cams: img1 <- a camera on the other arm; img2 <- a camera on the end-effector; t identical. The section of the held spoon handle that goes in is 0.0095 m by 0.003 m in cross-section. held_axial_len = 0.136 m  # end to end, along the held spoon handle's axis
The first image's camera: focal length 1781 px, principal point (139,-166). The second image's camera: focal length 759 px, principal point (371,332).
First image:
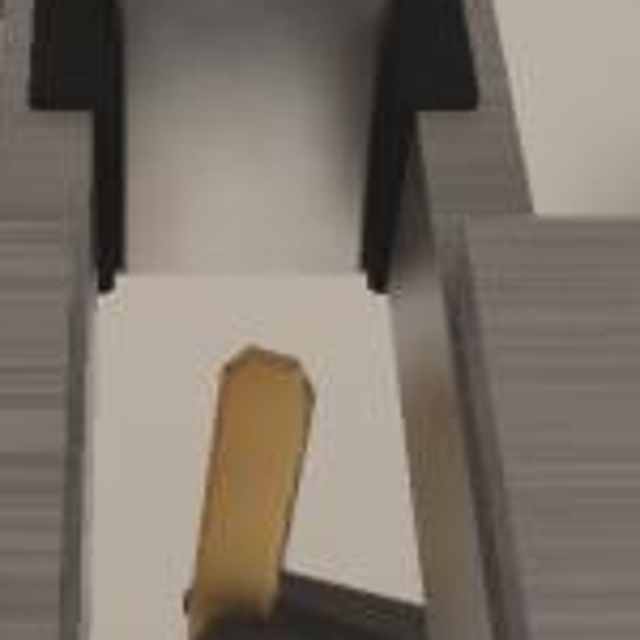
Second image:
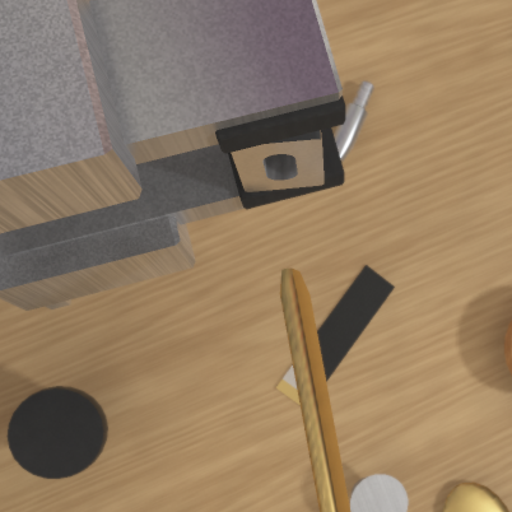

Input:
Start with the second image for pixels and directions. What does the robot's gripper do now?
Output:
Swing the held spoon handle's rear end 5 degrees left and 3 degrees toward the camera, pivoting on its leading end. Turn it 16 degrees clockwise, as seen from its rear end. Move the held spoon handle 4 mm away from the camera. Then slide it straight in.

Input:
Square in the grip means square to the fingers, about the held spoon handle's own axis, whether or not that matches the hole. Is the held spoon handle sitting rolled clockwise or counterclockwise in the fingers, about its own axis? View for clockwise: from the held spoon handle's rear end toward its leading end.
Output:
Counterclockwise
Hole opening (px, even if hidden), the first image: (237,212)
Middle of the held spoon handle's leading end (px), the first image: (272,359)
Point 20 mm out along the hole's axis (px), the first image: (231,362)
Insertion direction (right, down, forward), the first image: [0.00, -0.83, -0.55]
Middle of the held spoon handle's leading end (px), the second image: (290,270)
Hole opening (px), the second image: (280,167)
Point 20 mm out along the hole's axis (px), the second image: (292,278)
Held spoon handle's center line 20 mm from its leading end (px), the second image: (312,389)
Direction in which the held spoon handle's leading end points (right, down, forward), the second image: [-0.19, -0.98, 0.09]
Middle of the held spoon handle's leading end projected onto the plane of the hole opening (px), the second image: (279,159)
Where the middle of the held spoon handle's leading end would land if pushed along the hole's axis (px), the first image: (281,211)

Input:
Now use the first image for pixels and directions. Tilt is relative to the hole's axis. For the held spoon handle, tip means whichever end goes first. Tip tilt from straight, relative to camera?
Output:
4° toward the camera.
